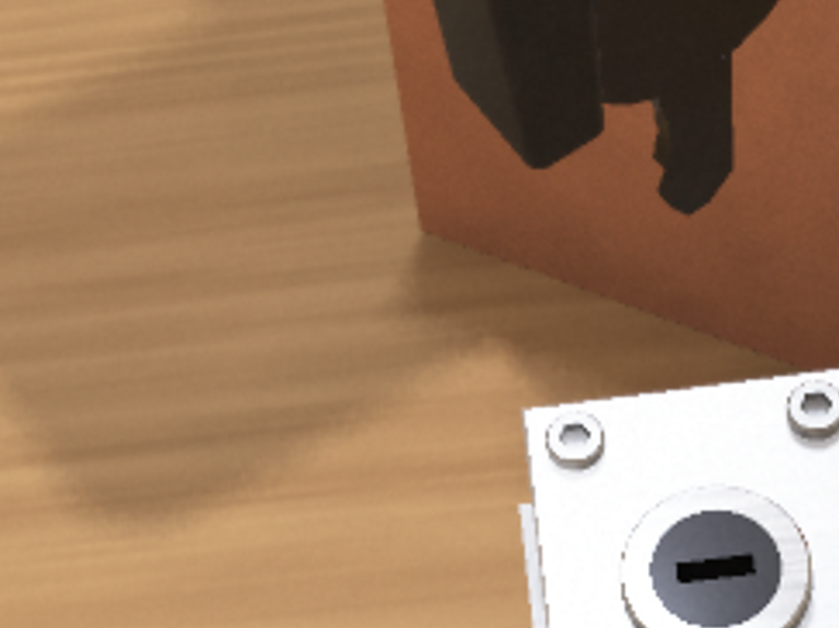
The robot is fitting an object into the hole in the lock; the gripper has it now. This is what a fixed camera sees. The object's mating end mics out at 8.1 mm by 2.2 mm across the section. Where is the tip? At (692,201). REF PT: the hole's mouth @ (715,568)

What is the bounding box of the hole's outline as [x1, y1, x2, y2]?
[675, 553, 756, 584]
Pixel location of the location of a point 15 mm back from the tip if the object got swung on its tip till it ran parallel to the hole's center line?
(686,109)
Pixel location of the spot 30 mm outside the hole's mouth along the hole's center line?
(708,434)
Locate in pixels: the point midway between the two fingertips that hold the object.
(678,6)
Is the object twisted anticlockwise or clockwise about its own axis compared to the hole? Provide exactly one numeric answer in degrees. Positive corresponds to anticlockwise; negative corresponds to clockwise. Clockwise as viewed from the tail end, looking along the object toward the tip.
+29.0
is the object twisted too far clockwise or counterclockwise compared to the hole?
counterclockwise
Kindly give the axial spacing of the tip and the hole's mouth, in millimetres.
51.7
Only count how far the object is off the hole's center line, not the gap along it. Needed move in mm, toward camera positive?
12.9 mm
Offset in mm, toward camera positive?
-12.9 mm
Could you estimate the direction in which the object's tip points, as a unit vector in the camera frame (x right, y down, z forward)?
[0.08, 0.42, 0.90]
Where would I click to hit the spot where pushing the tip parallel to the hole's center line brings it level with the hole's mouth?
(706,461)
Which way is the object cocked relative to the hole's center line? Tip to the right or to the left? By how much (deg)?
0.4° left
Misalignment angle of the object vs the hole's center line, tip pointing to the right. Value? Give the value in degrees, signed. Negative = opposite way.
-0.4
